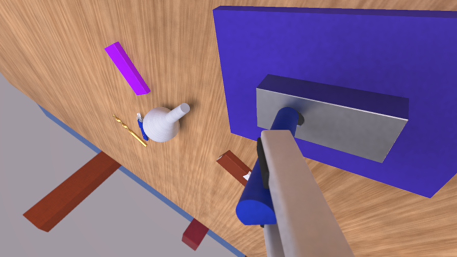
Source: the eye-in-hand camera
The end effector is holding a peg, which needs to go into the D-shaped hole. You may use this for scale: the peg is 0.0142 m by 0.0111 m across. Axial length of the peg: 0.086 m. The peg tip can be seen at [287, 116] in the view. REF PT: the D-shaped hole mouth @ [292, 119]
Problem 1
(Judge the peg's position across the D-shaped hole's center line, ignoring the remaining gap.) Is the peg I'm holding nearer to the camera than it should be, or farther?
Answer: It's nearer than it should be.

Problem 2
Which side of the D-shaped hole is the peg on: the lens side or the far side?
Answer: the lens side

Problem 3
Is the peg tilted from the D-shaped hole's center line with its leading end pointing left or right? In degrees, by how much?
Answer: Left, 5°

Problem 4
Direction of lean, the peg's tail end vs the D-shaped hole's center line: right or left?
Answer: Right

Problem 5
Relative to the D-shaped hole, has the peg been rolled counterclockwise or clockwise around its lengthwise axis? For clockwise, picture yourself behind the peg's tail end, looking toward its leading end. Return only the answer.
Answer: Counterclockwise

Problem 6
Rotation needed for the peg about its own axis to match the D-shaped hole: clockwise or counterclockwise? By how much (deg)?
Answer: Clockwise, 28°

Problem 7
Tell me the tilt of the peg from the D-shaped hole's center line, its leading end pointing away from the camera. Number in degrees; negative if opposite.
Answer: 19

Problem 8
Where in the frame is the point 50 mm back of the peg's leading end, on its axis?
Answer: [274, 158]

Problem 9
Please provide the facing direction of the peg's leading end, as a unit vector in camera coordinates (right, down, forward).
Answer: [0.36, -0.45, 0.82]

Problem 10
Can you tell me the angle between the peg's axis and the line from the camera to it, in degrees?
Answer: 24°

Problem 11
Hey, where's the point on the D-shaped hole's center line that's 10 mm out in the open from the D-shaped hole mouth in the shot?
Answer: [287, 128]

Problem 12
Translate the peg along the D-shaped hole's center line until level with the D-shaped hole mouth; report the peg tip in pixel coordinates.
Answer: [288, 114]
